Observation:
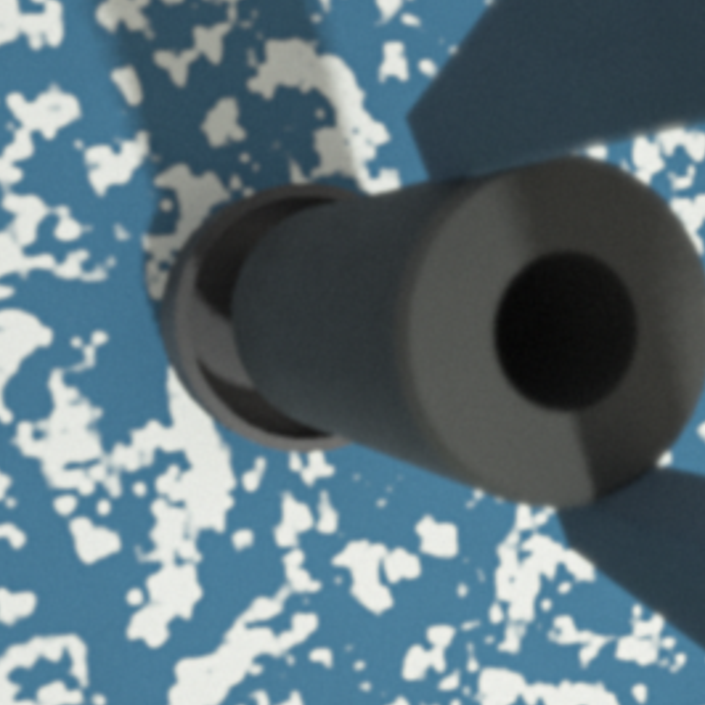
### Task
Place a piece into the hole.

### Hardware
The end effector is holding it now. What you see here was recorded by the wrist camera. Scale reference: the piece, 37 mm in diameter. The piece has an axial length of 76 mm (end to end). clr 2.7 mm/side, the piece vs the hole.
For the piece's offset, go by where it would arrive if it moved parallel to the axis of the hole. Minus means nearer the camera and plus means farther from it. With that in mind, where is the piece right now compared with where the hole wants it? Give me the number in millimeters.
+2.1 mm

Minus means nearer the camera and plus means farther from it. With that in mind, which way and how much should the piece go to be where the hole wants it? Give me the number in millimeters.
-2.1 mm

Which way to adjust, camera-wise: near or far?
Near.
